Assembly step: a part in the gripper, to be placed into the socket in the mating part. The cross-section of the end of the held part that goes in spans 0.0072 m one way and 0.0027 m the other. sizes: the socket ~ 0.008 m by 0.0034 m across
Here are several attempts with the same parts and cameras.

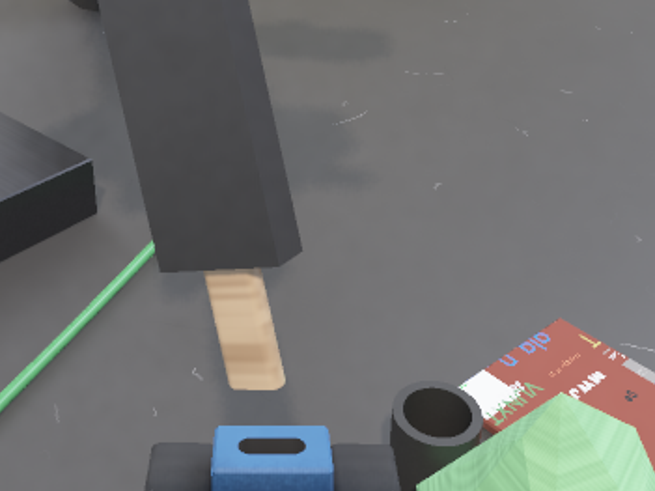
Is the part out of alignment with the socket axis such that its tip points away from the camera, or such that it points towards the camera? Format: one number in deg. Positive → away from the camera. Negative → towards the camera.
-8

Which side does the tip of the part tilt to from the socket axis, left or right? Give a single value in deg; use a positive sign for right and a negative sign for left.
12

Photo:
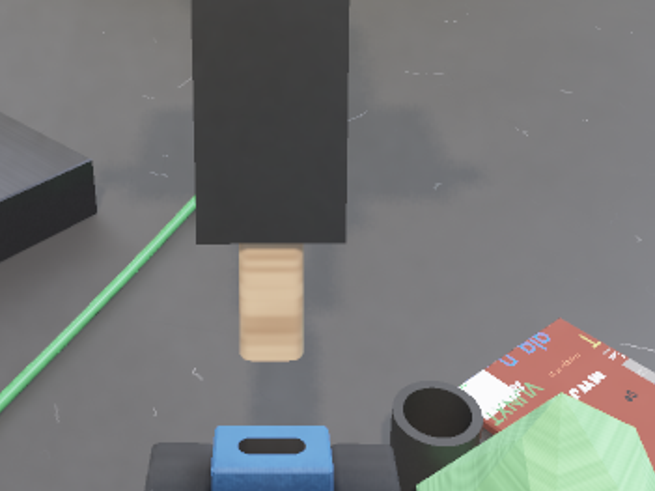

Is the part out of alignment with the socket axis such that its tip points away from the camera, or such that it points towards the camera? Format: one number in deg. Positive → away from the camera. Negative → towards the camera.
0

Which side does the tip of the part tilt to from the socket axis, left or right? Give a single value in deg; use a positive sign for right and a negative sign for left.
0

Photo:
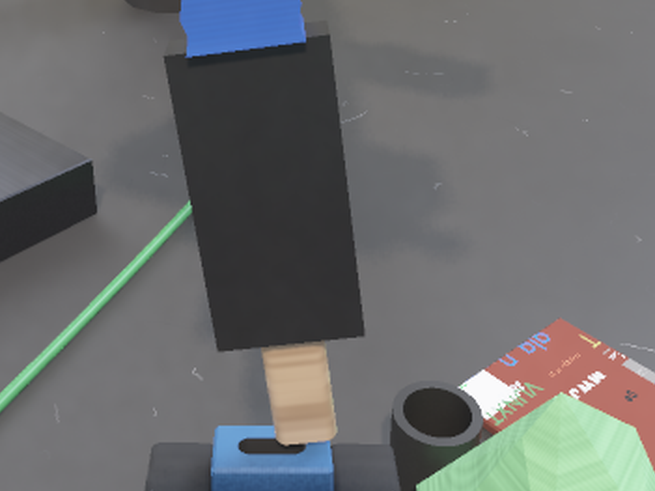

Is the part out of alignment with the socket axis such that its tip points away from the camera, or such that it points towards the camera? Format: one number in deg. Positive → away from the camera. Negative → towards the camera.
8

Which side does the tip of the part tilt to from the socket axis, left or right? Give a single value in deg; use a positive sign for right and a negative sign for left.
7

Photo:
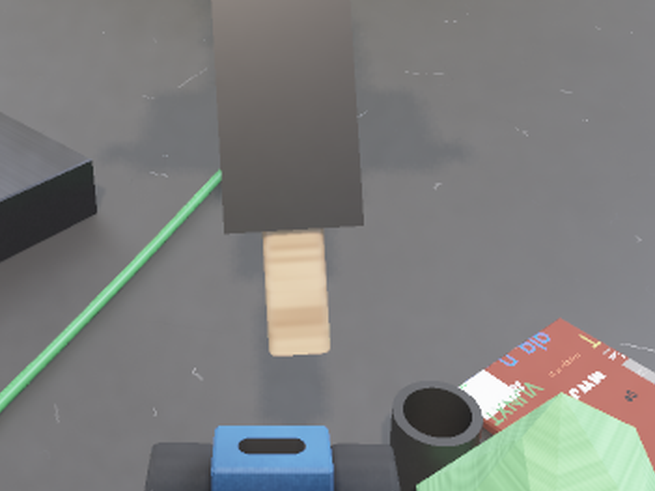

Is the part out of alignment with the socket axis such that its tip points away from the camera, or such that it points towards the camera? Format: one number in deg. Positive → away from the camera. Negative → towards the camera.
-15

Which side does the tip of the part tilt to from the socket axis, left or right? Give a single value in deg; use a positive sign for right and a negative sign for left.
3

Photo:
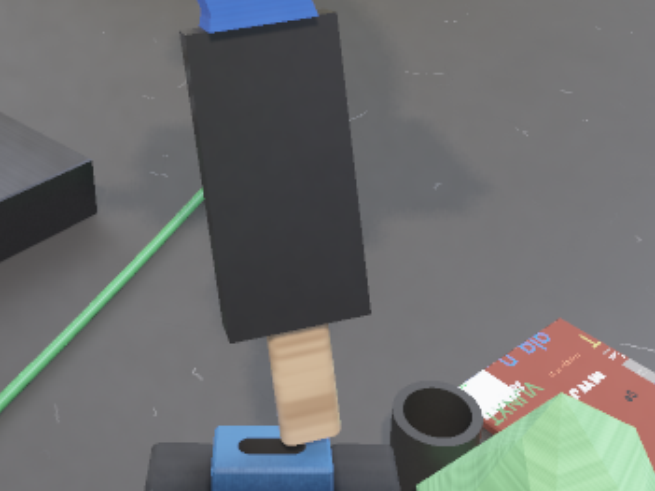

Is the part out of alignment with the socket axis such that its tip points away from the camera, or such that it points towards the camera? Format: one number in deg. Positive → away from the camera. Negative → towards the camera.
-1

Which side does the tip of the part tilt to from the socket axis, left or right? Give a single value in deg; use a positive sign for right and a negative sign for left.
7
